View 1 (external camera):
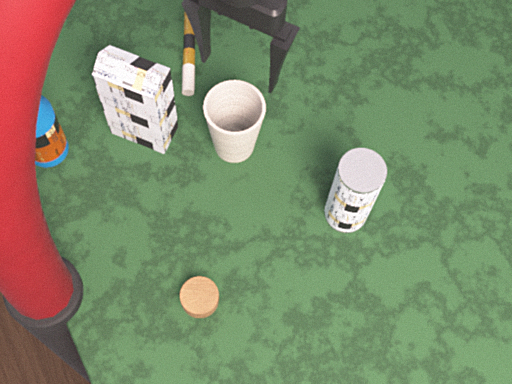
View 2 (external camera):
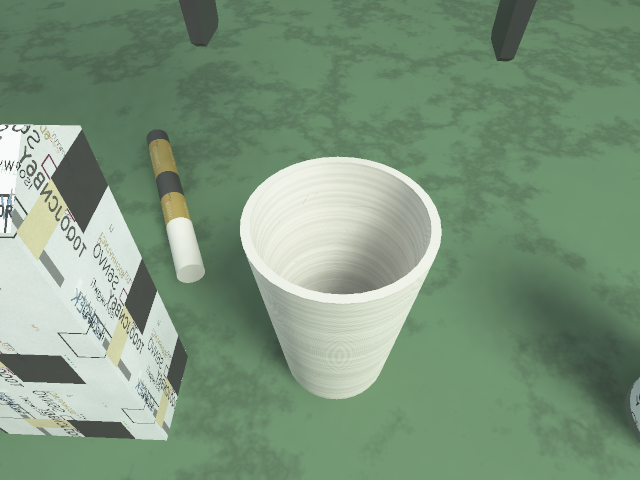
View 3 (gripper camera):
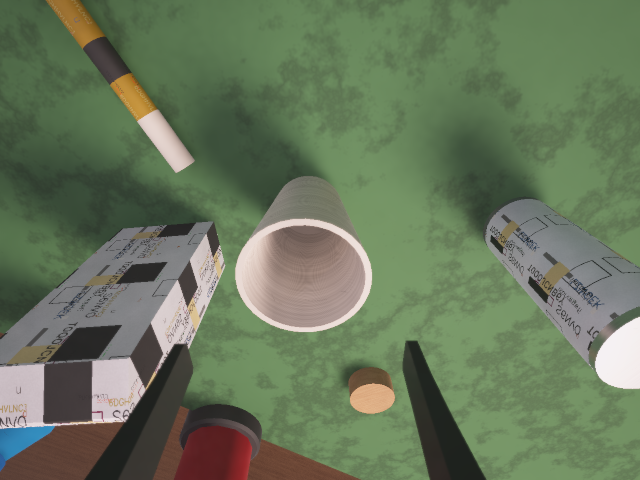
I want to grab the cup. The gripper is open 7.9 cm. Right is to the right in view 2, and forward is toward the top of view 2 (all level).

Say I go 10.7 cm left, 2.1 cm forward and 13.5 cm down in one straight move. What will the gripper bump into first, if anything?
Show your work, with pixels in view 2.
Path of the gripper's tip: [349, 43] to [136, 274]
Height above the table: 16.2 cm to 2.7 cm
After 9.9 cm, a finger hits the cup at [292, 200].
Answer: The cup
